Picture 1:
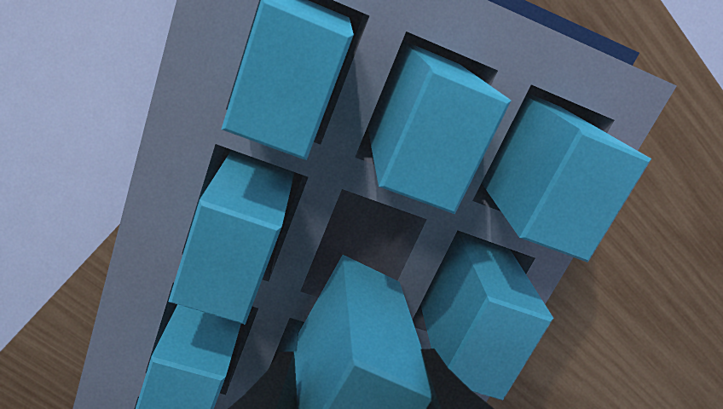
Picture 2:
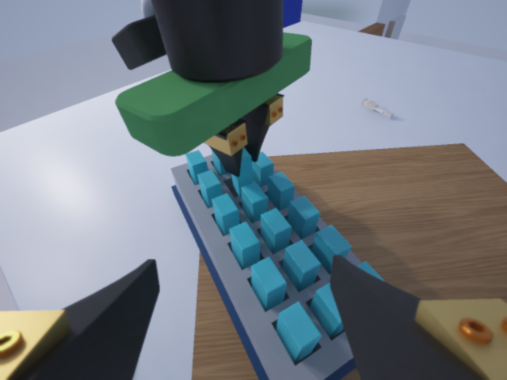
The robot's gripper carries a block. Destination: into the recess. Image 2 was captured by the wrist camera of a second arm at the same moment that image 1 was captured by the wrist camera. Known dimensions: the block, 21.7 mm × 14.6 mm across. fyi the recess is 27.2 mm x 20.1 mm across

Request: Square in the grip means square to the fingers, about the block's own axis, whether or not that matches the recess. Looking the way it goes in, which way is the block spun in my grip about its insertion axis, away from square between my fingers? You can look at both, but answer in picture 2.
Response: Clockwise
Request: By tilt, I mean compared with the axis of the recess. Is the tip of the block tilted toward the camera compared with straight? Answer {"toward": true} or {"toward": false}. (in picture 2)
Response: {"toward": true}
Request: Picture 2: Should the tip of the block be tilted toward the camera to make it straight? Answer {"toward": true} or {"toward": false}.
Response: {"toward": false}
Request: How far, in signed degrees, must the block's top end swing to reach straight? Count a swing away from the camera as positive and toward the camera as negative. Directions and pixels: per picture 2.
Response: -6°
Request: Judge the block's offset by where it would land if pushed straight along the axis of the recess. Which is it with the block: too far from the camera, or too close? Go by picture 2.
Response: Too close to the camera, 10.2 mm.
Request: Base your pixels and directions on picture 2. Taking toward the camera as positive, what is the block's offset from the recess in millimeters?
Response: 10.2 mm
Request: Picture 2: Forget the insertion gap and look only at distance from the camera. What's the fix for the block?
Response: Move it away from the camera.
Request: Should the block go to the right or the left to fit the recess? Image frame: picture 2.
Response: It should go to the left.
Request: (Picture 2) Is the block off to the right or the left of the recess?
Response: It's off to the right.
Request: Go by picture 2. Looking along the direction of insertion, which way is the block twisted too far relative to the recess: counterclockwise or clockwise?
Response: clockwise
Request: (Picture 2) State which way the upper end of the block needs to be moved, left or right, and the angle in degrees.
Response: Right, 3 degrees
